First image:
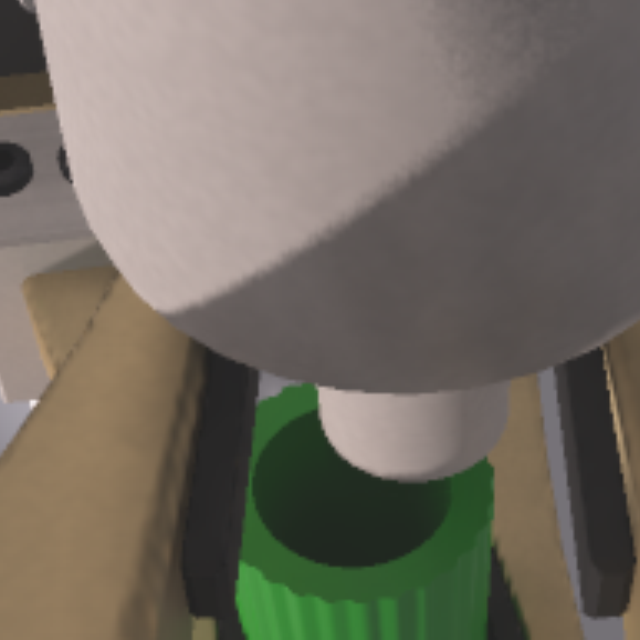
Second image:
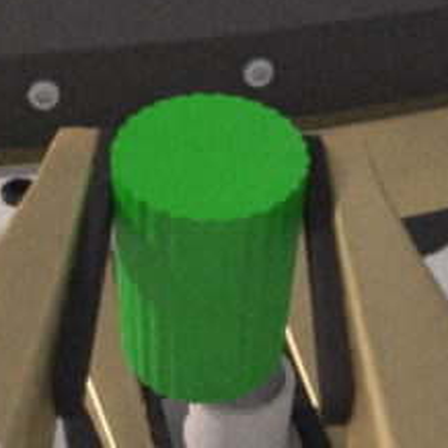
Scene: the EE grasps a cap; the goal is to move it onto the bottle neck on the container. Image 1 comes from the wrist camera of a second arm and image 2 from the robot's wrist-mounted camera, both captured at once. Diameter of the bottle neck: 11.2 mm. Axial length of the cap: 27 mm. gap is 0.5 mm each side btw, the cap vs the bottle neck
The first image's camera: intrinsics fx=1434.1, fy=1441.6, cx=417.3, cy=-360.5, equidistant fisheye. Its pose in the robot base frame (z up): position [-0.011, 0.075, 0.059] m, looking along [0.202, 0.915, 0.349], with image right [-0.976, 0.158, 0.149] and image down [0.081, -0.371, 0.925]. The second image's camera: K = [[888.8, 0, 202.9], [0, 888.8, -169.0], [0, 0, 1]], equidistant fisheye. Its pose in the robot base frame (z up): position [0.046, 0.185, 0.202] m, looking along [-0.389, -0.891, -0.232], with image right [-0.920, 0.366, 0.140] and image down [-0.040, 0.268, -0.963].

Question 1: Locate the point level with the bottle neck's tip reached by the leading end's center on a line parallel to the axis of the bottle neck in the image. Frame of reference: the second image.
[202, 362]
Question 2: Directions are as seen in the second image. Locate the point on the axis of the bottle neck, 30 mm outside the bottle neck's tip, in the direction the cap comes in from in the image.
[258, 168]
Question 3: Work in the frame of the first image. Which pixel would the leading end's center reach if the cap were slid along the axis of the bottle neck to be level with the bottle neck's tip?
[349, 446]
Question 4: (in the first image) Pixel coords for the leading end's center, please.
[352, 482]
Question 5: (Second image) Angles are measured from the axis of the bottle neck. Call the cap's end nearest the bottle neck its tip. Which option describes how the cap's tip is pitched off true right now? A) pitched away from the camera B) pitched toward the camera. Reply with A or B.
A
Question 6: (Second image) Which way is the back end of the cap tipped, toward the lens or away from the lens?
Toward the lens
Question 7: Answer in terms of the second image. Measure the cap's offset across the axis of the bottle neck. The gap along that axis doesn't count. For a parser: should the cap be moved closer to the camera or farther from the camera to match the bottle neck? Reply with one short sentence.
It should be moved closer to the camera.
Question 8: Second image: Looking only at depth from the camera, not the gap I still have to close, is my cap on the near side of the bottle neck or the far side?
It's on the far side.
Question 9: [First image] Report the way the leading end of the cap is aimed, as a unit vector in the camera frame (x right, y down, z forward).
[-0.01, -0.90, -0.44]
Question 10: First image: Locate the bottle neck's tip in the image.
[414, 408]
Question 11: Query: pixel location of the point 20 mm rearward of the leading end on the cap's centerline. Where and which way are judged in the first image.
[365, 617]
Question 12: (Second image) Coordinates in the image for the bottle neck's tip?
[242, 376]
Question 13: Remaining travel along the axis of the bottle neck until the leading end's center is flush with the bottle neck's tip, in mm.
4.0 mm
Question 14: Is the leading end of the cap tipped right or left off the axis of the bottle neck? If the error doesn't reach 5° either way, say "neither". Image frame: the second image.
neither
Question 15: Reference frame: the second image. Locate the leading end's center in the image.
[203, 339]
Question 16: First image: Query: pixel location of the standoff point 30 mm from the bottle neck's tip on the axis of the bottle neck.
[421, 632]
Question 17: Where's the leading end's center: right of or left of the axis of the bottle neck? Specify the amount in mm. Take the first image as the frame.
Left, 3.9 mm
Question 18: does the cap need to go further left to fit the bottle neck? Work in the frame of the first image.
no
